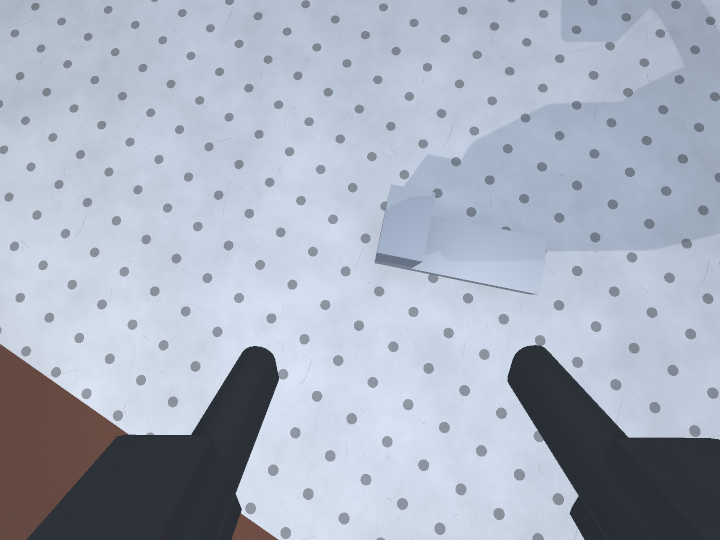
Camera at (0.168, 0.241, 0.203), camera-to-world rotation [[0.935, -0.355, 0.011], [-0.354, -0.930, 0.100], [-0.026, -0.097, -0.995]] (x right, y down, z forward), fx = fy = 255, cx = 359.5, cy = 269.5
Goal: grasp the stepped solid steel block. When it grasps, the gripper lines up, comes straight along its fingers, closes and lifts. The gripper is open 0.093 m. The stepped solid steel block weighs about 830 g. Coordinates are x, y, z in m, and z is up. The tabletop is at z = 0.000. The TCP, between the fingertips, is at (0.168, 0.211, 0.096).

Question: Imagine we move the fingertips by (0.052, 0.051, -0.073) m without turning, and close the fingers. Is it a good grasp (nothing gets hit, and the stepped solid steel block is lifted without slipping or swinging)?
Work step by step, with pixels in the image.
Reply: Open fingertips: (358, 243) and (489, 241)
Their height above the table: 0.023 m
Way in: clear.
The fingers overlap it by 0.033 m from their tips.
Width at the pads: 0.030 m
Once gripped, the pads press on it about 5° from head-on.
Weight: about 830 g
Center of mass: (434, 242)
The pads can hold that.
Answer: Yes.

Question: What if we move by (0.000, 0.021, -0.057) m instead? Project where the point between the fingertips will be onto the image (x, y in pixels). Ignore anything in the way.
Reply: (370, 308)

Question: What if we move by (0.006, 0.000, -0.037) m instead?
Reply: (395, 343)

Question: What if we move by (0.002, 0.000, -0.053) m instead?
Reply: (386, 340)

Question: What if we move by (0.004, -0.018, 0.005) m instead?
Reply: (419, 412)
